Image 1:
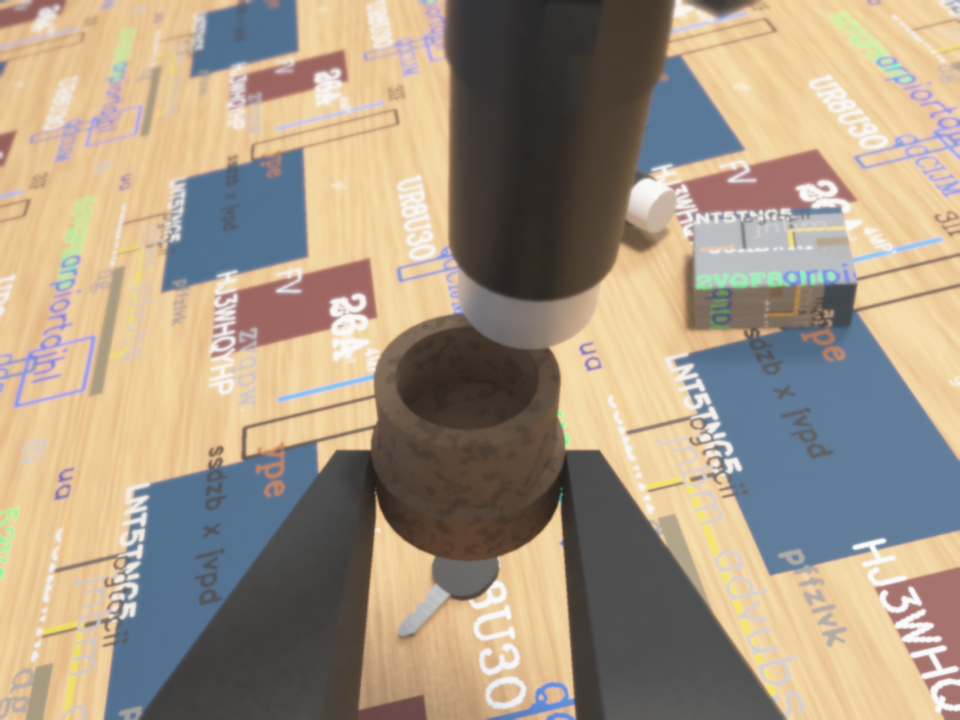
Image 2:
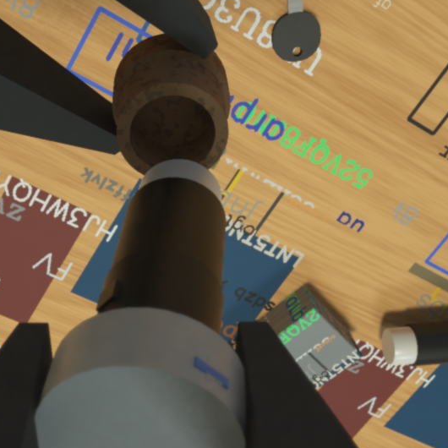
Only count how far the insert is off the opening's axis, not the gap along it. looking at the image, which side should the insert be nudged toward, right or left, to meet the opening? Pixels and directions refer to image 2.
left
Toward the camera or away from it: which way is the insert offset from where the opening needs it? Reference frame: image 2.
Away
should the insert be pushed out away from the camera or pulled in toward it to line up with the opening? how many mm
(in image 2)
pulled in toward the camera, 12.2 mm
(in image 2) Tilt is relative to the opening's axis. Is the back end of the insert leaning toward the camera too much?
Yes
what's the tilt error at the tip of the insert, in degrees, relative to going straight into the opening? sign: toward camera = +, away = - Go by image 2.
-4°
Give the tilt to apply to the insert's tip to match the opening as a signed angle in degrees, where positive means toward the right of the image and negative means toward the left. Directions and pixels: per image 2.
-7°
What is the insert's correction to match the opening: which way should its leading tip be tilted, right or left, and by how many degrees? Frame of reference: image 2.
Left, 7 degrees
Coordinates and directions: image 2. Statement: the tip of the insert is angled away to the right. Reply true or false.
true
